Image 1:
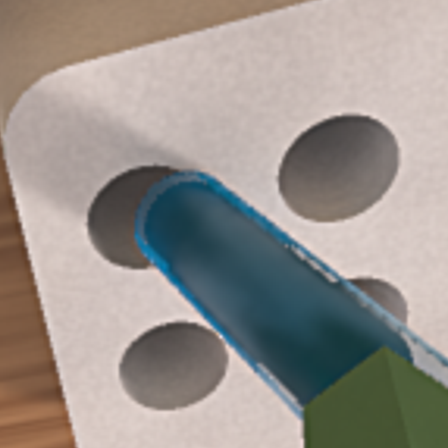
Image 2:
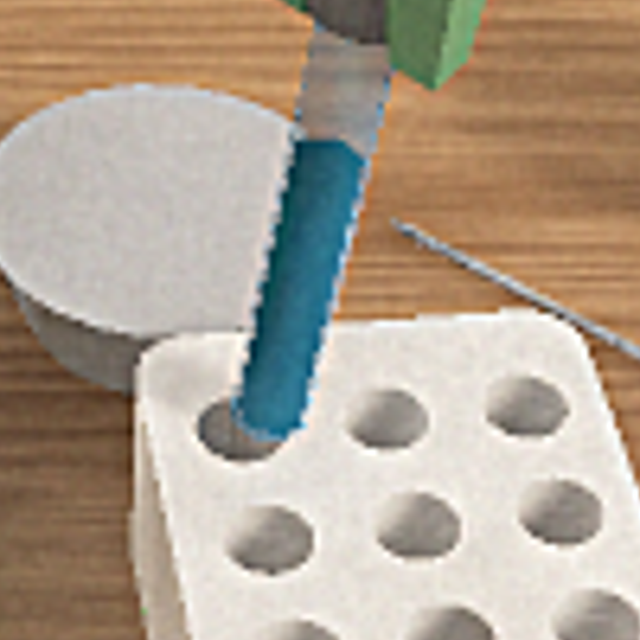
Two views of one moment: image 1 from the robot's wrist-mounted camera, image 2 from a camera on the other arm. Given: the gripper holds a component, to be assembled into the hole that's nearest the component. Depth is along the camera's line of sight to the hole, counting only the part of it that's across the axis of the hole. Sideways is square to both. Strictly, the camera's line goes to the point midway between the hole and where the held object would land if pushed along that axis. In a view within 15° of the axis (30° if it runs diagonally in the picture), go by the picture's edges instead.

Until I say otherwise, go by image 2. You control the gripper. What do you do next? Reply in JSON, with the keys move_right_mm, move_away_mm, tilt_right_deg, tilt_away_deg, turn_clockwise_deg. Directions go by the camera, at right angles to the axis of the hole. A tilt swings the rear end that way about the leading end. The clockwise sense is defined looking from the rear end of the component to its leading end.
{"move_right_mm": -3.2, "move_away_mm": -0.6, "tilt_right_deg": -7, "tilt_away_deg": -12, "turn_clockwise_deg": 0}
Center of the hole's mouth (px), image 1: x=146, y=218
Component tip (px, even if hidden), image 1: x=181, y=218
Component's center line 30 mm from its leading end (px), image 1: x=304, y=330
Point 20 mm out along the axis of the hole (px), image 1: x=186, y=331
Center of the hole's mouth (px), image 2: x=241, y=429
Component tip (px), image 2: x=267, y=422
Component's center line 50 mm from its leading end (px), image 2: x=347, y=77
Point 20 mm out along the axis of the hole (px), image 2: x=250, y=317
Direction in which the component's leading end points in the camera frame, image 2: [-0.22, 0.75, 0.62]
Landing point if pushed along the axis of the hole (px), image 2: x=266, y=428
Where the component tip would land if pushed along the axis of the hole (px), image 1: x=178, y=212
